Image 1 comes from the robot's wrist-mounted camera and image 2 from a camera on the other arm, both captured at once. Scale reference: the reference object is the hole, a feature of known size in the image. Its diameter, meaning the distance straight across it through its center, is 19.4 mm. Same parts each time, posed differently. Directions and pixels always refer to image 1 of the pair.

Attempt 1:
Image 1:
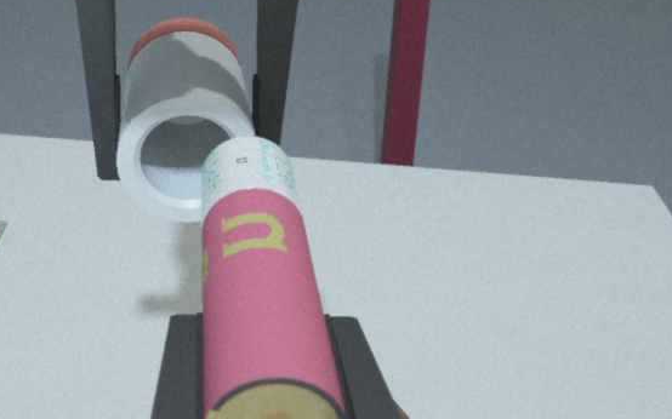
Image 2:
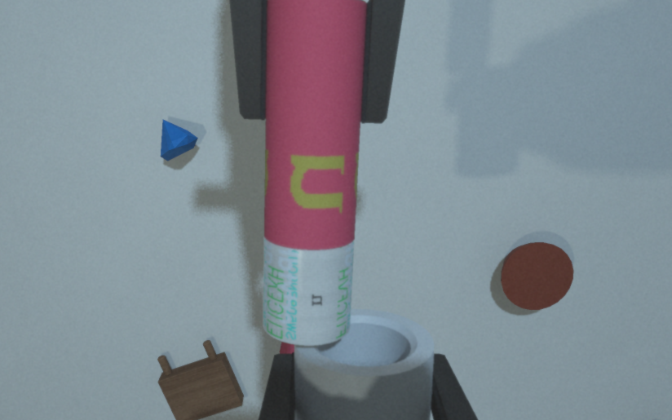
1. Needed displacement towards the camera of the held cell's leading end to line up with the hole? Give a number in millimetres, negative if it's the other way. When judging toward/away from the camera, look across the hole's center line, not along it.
3.9

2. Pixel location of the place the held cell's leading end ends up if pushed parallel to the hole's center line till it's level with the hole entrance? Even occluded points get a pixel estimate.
(246, 172)

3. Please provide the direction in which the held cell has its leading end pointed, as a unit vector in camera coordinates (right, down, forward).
[0.01, -0.38, 0.92]

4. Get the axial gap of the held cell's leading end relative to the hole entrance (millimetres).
1.6 mm

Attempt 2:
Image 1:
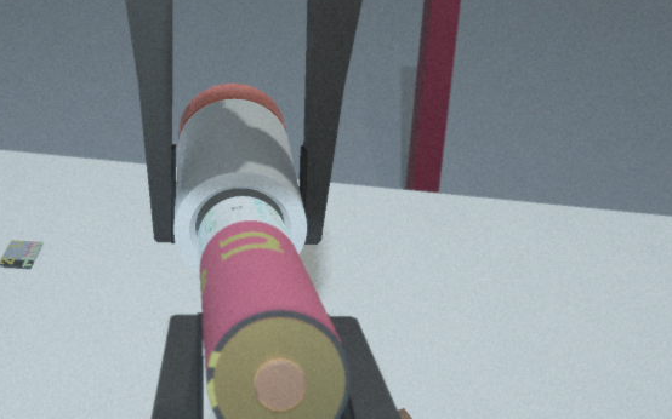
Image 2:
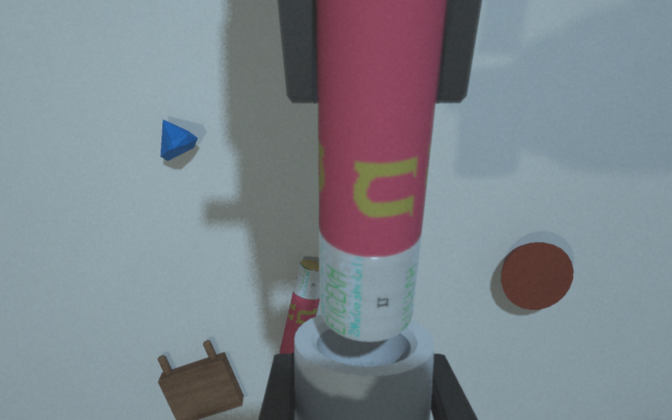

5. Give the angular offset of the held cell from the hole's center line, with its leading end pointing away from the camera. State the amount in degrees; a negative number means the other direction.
18.1

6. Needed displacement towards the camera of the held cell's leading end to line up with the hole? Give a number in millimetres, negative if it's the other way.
-2.8

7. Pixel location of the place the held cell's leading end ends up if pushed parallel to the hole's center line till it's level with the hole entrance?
(240, 219)

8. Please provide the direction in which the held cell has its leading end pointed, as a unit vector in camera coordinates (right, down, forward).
[-0.01, -0.06, 1.00]

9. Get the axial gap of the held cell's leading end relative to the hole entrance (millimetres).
7.9 mm

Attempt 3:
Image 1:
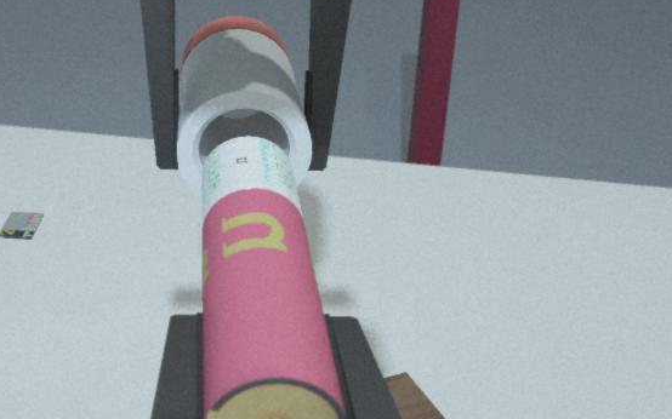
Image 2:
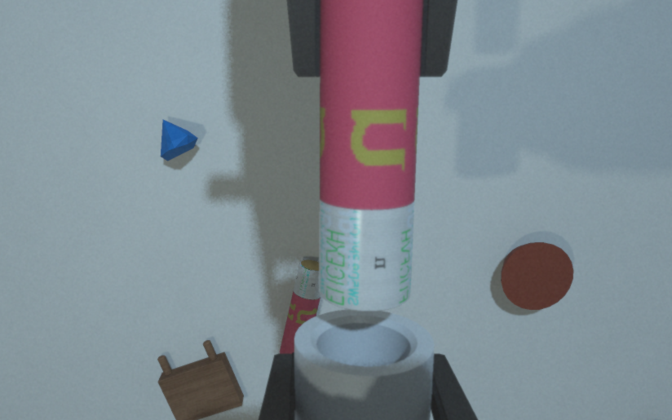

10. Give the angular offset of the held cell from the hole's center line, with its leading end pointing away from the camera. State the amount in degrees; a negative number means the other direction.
0.0

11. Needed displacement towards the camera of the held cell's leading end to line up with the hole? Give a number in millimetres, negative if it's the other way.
0.0

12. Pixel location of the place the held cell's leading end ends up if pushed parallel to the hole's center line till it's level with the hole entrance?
(244, 152)

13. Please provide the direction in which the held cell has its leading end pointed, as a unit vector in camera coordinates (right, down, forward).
[0.01, -0.38, 0.92]

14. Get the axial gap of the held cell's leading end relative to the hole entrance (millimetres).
10.0 mm

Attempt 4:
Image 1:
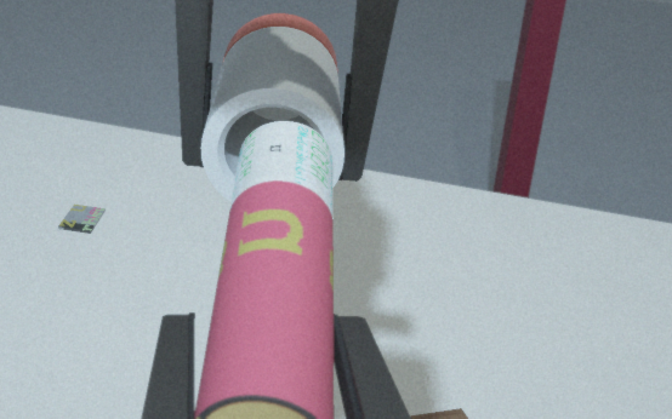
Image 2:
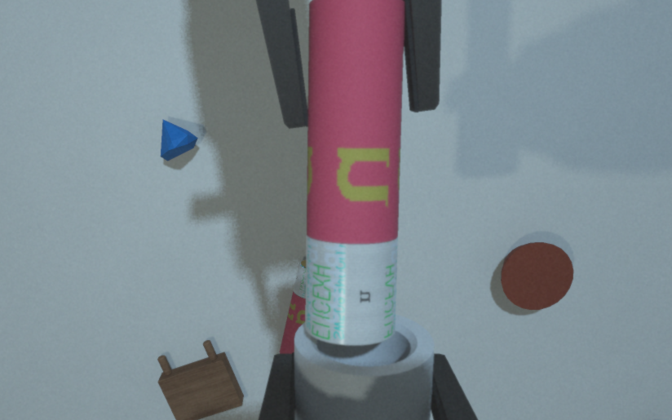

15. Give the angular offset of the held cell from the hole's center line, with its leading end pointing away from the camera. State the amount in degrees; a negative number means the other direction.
-6.4

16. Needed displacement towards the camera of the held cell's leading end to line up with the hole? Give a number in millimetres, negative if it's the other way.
-0.1

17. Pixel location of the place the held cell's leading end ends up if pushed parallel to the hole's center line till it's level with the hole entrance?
(286, 154)

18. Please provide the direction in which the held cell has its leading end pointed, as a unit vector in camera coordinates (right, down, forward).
[0.15, -0.47, 0.87]

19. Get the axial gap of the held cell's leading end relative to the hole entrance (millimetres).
2.0 mm

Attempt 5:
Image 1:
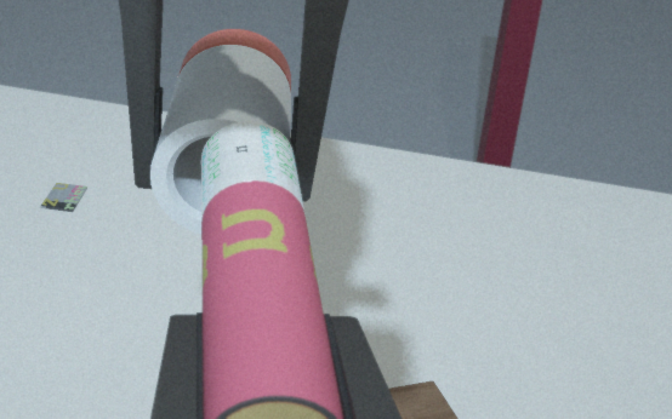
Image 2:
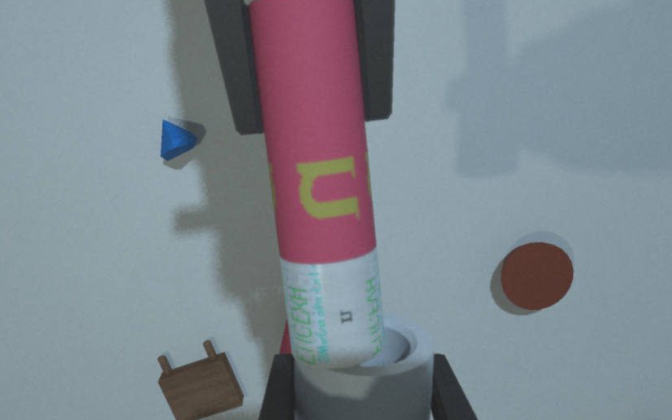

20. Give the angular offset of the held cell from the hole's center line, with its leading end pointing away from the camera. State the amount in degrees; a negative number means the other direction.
-2.3

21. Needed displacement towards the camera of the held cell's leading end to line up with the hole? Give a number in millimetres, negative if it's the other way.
-6.8

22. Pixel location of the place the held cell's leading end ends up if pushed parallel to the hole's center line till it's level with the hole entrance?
(247, 155)

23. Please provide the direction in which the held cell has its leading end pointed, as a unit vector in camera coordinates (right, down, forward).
[0.01, -0.47, 0.88]

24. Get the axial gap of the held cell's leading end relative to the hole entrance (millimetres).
1.6 mm
